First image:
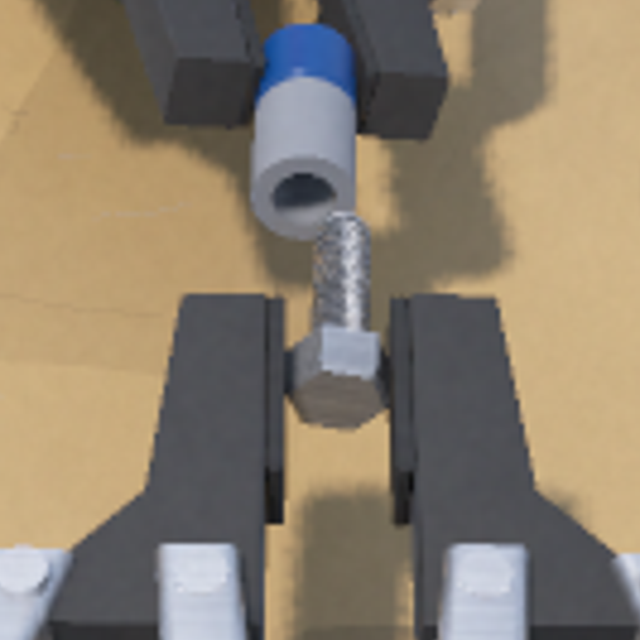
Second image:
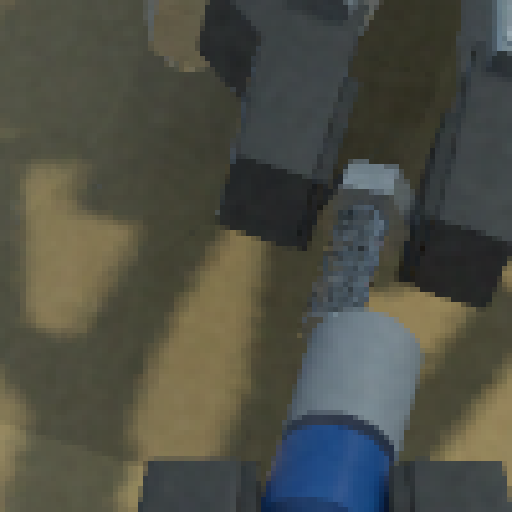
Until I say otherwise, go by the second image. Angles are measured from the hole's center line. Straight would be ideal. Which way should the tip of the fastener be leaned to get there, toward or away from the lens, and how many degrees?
Away from the lens, 3°
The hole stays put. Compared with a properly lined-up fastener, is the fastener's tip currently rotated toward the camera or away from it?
The tip is rotated 3° toward the camera.
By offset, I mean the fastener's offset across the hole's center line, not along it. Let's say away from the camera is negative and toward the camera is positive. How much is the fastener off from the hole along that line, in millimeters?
-1.9 mm
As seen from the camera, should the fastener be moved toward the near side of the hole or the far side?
near
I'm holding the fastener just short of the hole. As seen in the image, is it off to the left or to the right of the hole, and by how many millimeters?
To the left, 4.2 mm
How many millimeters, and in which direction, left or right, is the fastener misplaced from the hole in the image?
4.2 mm, left
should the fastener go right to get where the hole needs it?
yes
